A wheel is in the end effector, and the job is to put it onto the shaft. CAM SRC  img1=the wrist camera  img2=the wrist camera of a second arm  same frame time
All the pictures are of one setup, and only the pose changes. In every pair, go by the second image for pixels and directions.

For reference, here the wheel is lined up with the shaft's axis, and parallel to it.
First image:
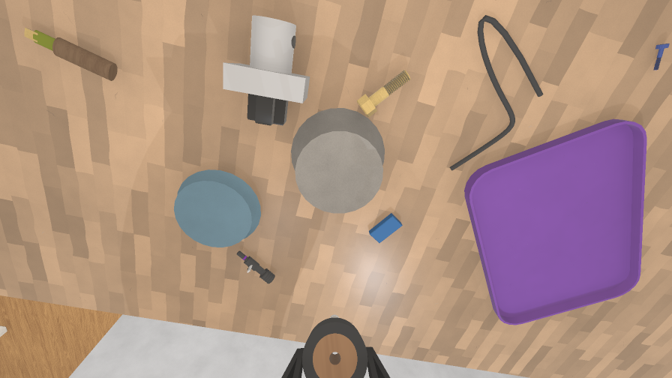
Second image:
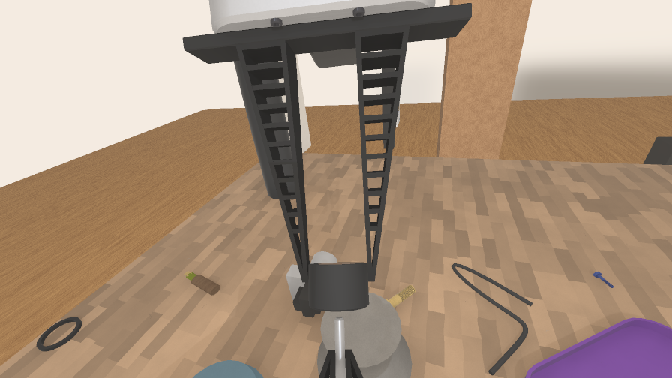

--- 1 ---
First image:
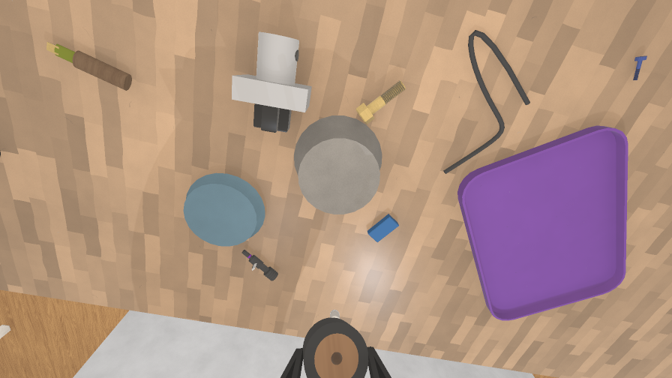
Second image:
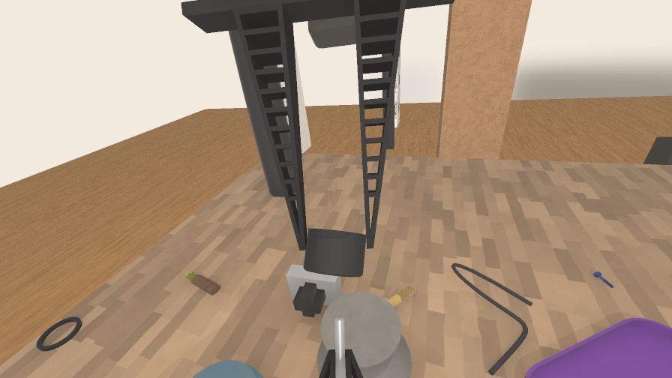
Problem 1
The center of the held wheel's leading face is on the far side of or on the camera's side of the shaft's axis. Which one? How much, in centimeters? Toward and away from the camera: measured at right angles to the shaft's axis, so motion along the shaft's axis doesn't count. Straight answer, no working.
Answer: Camera's side, 0.27 cm

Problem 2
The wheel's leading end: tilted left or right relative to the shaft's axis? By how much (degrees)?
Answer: Left, 8 degrees

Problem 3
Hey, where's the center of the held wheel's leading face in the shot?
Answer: (332, 272)

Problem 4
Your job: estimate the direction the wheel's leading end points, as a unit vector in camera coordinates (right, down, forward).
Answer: [-0.11, 0.97, -0.20]

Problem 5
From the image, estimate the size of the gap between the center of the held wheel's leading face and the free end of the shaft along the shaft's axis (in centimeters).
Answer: 2.16 cm

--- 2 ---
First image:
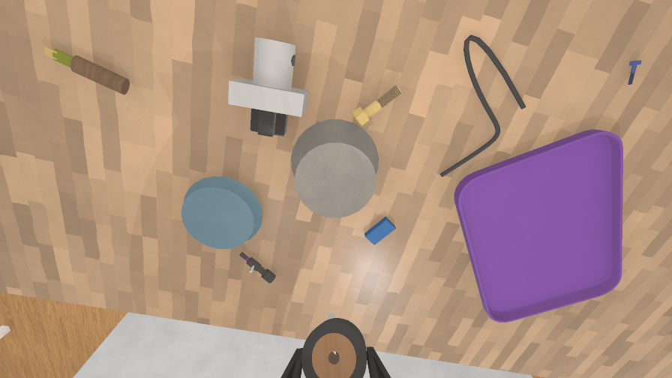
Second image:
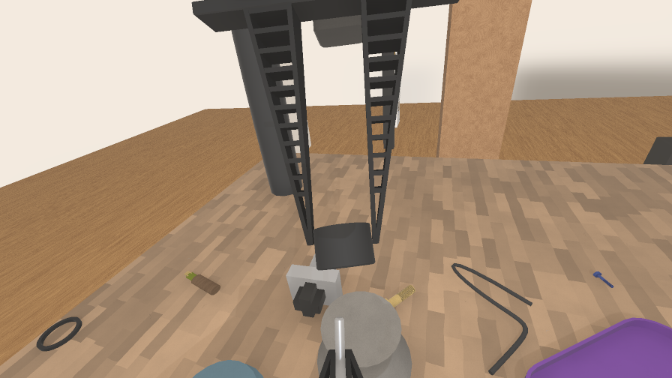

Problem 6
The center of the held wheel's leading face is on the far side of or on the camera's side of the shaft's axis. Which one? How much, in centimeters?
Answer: Camera's side, 0.13 cm

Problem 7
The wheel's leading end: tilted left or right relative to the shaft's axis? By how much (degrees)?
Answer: Right, 5 degrees

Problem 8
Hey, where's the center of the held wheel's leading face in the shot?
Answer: (346, 267)

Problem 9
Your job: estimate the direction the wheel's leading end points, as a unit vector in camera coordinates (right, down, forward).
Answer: [0.11, 0.96, -0.26]

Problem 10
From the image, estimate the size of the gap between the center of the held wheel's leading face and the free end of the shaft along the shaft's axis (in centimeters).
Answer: 2.40 cm

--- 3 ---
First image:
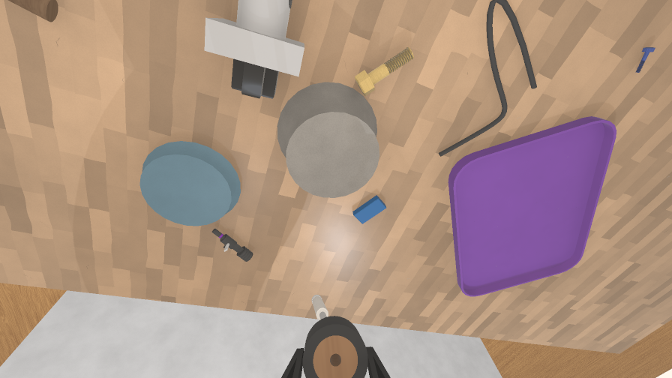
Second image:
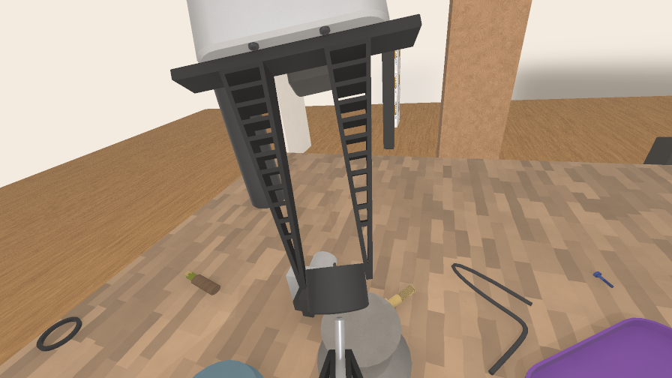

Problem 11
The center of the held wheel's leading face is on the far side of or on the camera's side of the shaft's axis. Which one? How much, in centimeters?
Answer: Camera's side, 0.17 cm

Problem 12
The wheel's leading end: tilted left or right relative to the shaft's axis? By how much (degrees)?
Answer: Right, 5 degrees

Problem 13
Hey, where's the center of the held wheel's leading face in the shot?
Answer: (338, 308)

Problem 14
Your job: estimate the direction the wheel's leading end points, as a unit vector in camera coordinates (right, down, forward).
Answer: [0.11, 0.95, -0.28]

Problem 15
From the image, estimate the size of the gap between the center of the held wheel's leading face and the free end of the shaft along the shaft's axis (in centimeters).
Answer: 0.43 cm

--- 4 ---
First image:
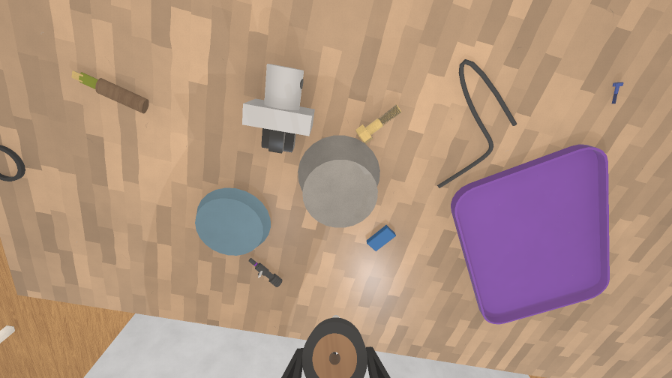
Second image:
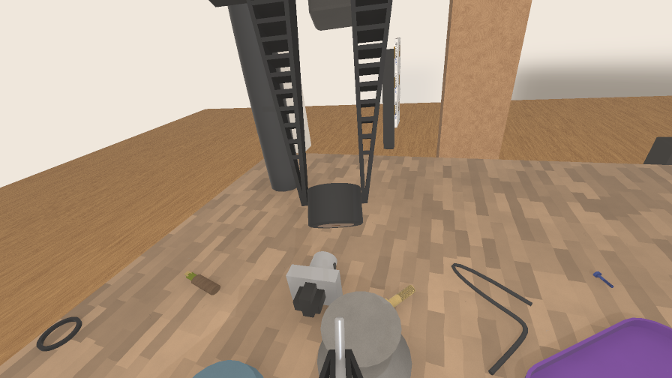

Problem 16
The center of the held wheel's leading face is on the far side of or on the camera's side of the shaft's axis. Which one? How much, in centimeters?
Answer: Far side, 0.43 cm

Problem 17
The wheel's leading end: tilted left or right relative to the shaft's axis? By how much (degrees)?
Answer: Right, 2 degrees

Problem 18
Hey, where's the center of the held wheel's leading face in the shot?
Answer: (335, 225)

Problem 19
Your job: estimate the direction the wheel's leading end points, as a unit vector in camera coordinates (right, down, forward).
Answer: [0.05, 0.97, -0.23]

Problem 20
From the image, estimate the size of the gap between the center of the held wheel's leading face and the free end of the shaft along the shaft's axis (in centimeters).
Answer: 4.57 cm

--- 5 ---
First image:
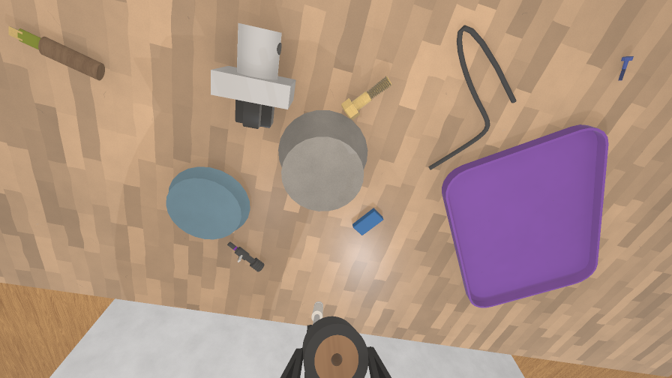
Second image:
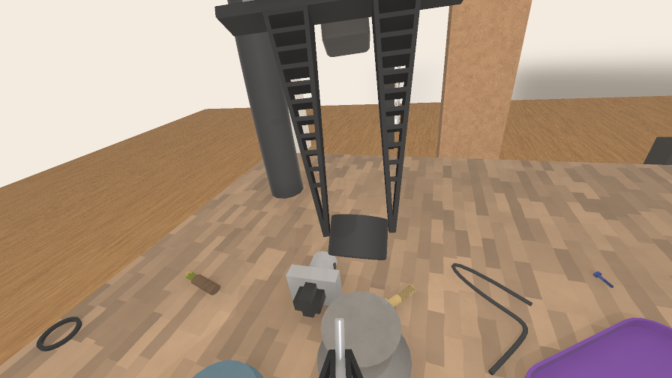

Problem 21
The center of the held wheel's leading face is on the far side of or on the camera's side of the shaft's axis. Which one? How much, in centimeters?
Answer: Camera's side, 0.04 cm

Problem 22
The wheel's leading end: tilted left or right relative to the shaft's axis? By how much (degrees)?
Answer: Left, 7 degrees

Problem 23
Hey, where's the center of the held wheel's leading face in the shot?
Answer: (356, 257)

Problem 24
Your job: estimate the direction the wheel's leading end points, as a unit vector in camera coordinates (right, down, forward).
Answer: [-0.09, 0.97, -0.21]

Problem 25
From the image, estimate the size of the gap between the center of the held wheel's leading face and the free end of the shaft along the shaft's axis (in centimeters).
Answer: 2.86 cm
